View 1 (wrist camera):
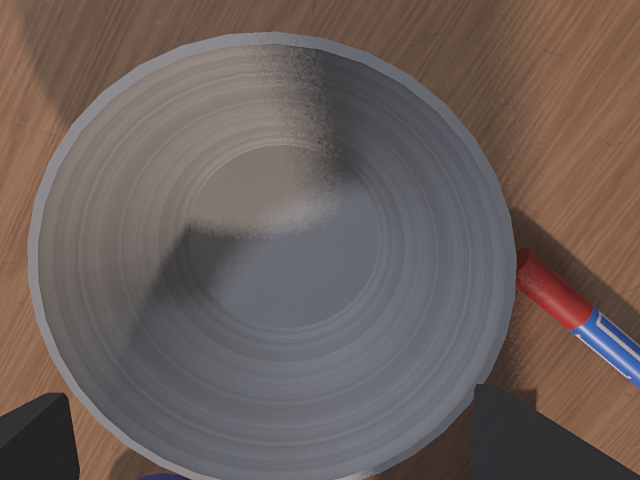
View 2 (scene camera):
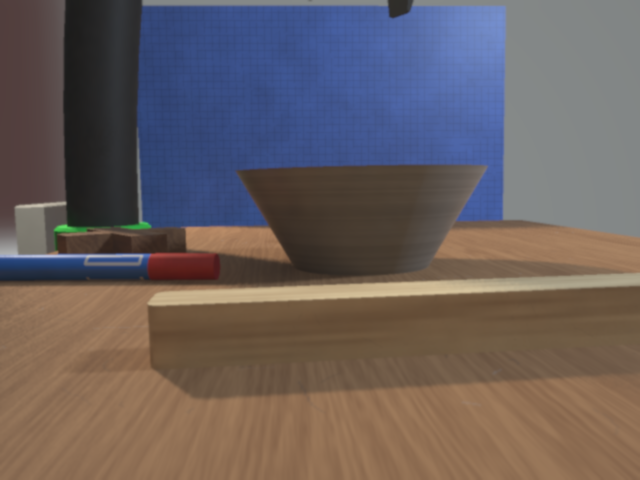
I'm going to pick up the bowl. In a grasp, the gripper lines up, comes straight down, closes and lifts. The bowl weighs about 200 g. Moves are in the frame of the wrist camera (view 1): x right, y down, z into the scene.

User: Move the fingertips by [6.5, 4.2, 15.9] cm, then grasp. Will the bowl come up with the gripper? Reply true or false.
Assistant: false
